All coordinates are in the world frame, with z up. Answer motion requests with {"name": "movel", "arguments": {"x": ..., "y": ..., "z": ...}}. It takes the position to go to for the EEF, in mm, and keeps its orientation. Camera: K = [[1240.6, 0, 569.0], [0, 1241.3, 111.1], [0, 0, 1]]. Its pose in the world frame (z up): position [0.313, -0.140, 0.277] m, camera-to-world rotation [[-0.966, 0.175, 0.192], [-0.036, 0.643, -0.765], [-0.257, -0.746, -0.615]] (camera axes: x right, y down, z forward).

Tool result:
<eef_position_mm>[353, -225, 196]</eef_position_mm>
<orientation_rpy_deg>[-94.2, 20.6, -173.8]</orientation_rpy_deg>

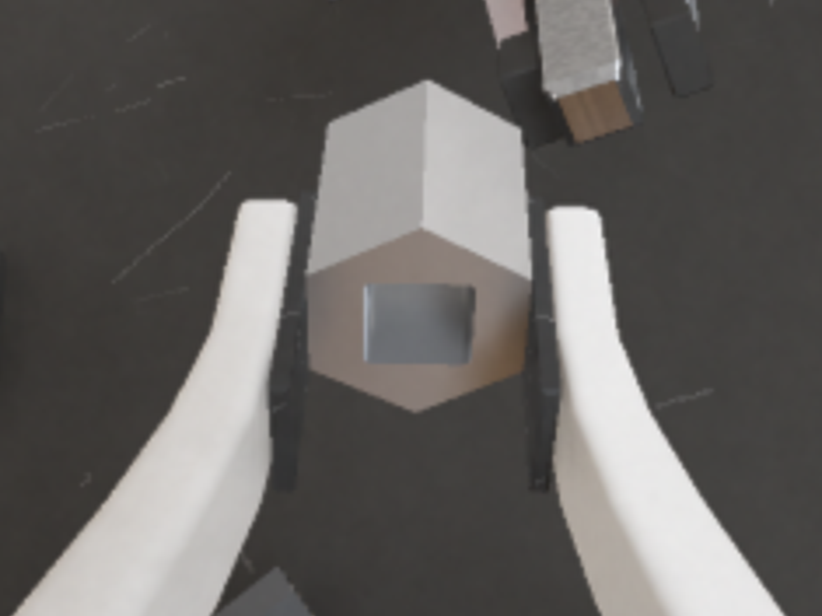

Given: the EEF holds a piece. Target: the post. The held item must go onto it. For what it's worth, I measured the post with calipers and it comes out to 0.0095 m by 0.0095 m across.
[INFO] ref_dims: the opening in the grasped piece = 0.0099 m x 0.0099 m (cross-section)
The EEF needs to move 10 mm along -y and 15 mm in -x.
{"name": "movel", "arguments": {"x": 338, "y": -235, "z": 196}}
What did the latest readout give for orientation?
[-94.2, 20.6, -173.8]
